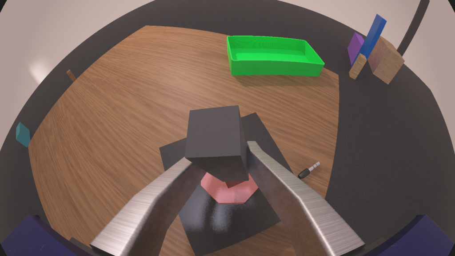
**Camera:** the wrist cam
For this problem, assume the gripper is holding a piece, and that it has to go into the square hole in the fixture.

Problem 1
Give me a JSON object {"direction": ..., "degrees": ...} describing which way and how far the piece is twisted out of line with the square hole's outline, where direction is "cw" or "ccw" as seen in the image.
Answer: {"direction": "cw", "degrees": 24}
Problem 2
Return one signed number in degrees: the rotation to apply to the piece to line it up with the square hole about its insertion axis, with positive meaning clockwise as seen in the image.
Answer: -24
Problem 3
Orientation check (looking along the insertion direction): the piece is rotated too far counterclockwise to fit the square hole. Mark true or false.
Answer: False
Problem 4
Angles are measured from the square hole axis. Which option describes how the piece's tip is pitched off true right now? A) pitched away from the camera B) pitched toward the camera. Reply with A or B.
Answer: A
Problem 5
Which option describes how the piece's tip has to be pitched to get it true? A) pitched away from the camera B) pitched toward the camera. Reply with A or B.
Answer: B
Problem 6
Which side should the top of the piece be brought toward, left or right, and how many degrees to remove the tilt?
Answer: Right, 9°
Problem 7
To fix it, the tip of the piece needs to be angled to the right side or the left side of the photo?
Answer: It needs to be angled to the left side.
